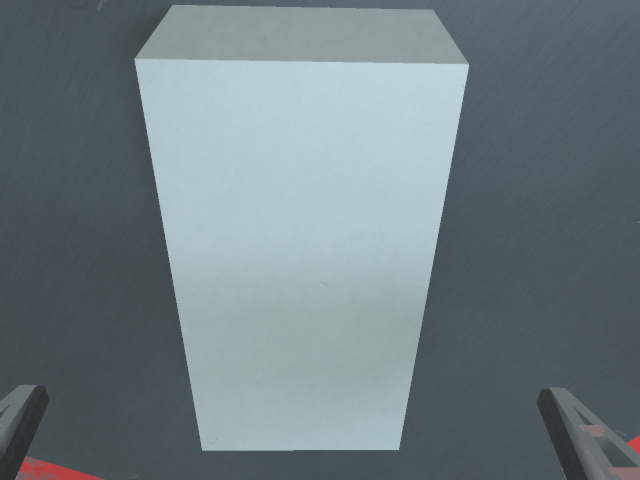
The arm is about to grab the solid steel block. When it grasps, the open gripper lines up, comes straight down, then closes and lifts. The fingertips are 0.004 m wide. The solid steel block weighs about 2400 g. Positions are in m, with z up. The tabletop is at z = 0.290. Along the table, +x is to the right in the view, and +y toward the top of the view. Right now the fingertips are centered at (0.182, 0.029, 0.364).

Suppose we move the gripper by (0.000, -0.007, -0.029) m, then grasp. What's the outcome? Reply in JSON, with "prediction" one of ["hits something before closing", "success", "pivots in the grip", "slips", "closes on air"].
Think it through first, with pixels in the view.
Open fingertips: (101, 314) and (495, 318)
Their height above the table: 0.046 m
Way in: clear.
Between the pads: nothing. They close 0.007 m short of it.
Answer: {"prediction": "closes on air"}
